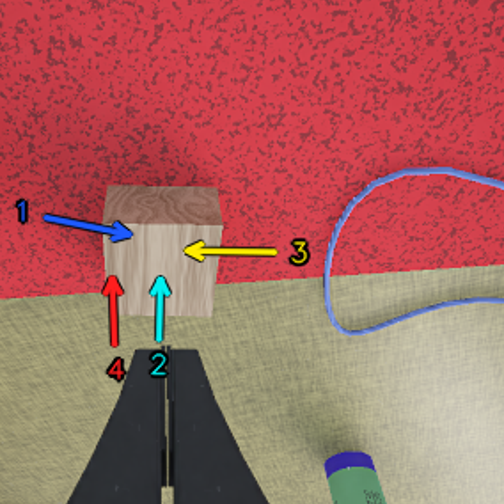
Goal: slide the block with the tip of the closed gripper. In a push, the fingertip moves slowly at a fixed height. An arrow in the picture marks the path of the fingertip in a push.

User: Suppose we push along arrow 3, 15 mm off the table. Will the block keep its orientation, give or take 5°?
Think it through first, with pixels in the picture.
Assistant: The push goes from (274, 252) to (187, 250).
In the picture, it goes mostly left.
The center of mass is at (161, 252).
The push's line passes through the center of mass.
Pushing left, through the center of mass, slides it with almost no turn.
Answer: Yes.
